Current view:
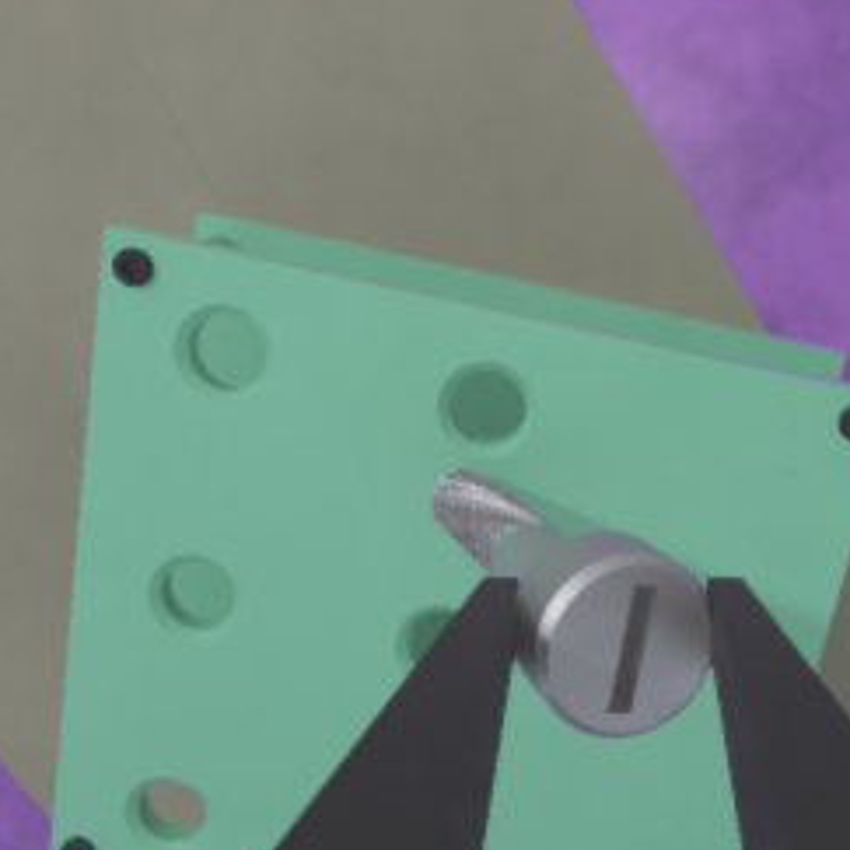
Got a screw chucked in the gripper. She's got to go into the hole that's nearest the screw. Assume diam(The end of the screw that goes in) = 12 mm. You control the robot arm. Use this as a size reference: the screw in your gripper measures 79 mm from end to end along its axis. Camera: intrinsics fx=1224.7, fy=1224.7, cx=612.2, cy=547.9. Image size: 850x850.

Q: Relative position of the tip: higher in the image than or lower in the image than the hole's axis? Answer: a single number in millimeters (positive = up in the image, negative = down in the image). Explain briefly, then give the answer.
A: Tip at (463, 500), hole at (486, 410)
Gap along the axis ≈ 3.6 mm
Pushed straight in, it lands at (466, 495)
Its miss has a component of 84.7 px down in the image
Scale that way ≈ 5.6 px/mm
Offset = 84.7 / 5.6 = 15.1 mm
Final answer: -15.1
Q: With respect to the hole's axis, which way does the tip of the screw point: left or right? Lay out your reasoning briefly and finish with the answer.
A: Tip at (463, 500)
50 mm back along its center line: (553, 580)
If it were straight, that would be at (420, 601)
The difference has a component of 130.5 px right
At about 7.37 px/mm, that's 130.5 / 7.37 = 17.7 mm
Its back end leans asin(17.7 / 50) = 21° that way, so its tip points left
Final answer: Left
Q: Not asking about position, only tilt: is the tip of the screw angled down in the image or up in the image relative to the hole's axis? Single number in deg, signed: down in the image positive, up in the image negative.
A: 2
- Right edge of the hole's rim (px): (525, 410)
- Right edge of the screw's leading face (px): (495, 498)
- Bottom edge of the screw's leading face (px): (465, 532)
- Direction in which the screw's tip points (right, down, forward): [-0.35, -0.25, 0.90]
